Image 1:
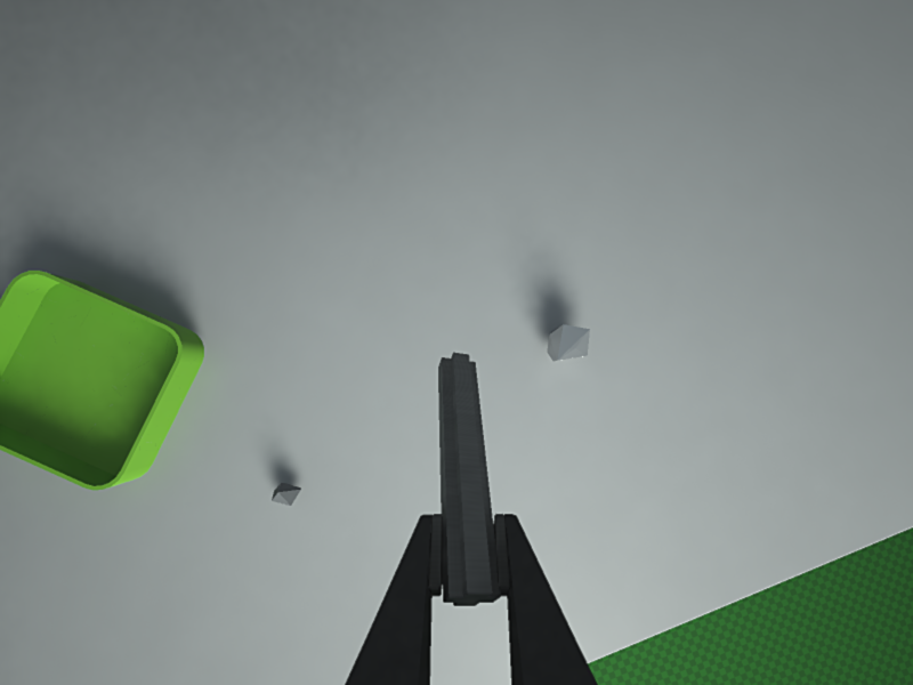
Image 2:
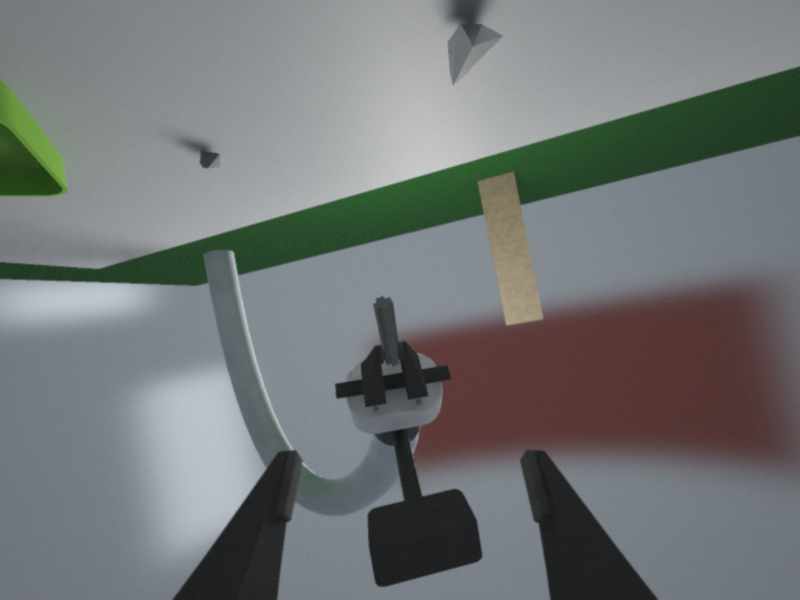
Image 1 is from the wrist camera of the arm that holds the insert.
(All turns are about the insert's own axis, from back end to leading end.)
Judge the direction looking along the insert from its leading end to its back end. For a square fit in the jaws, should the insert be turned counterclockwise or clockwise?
Clockwise

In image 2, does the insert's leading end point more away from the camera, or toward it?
Toward

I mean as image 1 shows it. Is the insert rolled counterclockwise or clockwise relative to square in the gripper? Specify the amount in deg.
16° clockwise

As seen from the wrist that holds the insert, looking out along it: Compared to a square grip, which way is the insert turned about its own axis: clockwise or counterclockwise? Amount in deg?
16° clockwise
